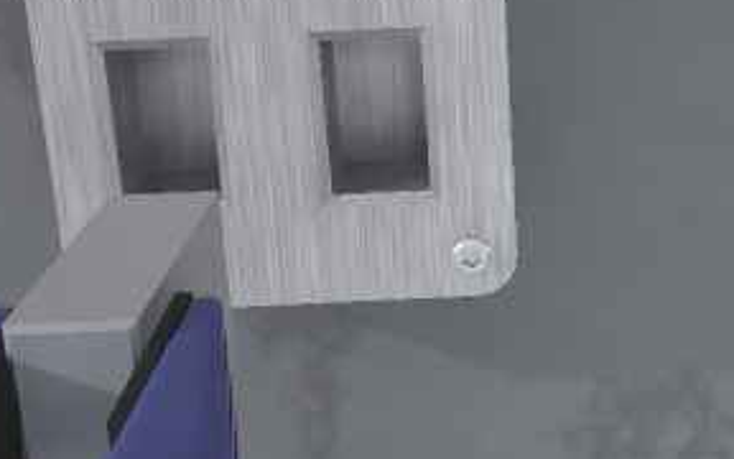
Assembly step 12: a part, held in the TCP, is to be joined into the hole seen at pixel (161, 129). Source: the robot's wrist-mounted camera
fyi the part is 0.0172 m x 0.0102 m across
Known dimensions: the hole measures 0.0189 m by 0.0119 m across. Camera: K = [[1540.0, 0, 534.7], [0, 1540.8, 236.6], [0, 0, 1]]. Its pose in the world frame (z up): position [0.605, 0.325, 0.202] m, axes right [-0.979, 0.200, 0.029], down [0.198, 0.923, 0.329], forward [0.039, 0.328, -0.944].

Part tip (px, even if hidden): [176, 276]
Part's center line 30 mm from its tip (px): [93, 412]
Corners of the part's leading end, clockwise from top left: [118, 199], [214, 195], [231, 350], [139, 354]
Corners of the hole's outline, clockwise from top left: [100, 53], [203, 48], [220, 203], [121, 208]
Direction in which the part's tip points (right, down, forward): [0.00, -0.33, 0.94]
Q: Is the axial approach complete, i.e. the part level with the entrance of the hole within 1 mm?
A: No
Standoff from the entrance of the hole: 37 mm
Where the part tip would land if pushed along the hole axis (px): [236, 165]
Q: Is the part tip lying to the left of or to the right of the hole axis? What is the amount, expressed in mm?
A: Right, 8 mm
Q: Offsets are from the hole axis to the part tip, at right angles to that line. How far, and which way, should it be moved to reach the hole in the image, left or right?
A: 8 mm left
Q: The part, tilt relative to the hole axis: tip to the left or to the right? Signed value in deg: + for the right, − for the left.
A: +1
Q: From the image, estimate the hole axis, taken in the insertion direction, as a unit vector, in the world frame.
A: [0.00, 0.00, -1.00]
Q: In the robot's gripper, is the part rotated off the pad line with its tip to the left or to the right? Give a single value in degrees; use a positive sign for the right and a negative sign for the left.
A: +1
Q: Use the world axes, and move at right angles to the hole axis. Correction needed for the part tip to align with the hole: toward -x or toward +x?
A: +x
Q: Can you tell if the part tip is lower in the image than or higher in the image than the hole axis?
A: Lower
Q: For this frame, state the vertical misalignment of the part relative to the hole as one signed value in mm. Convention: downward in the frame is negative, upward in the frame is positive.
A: -4 mm
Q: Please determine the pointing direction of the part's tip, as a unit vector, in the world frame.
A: [-0.02, 0.00, -1.00]
